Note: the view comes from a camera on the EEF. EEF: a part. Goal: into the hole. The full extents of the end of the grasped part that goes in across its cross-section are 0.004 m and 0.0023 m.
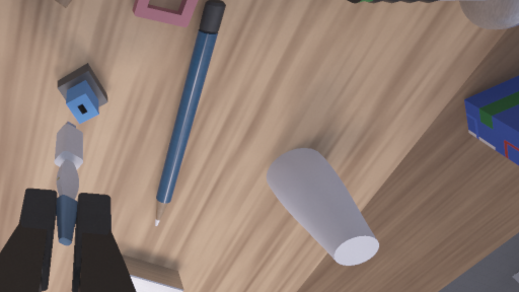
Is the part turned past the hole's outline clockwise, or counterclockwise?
counterclockwise

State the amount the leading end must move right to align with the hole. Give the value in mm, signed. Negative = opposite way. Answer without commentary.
4

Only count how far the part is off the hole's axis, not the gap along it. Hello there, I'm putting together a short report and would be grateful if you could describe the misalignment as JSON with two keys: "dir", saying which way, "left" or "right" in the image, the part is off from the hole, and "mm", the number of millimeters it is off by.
{"dir": "left", "mm": 4}

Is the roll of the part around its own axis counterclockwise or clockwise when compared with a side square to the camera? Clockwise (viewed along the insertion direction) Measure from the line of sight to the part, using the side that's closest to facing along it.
clockwise

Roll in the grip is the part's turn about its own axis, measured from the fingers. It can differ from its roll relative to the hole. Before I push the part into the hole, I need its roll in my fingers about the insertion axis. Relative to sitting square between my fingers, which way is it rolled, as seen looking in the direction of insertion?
Clockwise

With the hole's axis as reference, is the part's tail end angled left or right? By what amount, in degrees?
0 deg

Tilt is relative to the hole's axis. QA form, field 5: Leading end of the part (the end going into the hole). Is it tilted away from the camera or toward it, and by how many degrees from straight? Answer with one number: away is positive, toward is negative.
-3°

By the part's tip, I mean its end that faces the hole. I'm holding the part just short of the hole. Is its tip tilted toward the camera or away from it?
Toward the camera.

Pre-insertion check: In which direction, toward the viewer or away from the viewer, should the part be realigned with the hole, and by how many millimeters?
Toward the viewer, 2 mm

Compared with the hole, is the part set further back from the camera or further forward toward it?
Further back
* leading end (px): (70, 125)
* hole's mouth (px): (82, 109)
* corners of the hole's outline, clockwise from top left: (76, 106), (82, 103), (88, 111), (82, 114)
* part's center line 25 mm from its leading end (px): (68, 167)
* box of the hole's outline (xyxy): [76, 103, 88, 114]
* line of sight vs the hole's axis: 30 deg
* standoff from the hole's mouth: 8 mm
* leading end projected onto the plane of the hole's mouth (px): (70, 113)
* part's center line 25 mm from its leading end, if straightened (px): (67, 164)
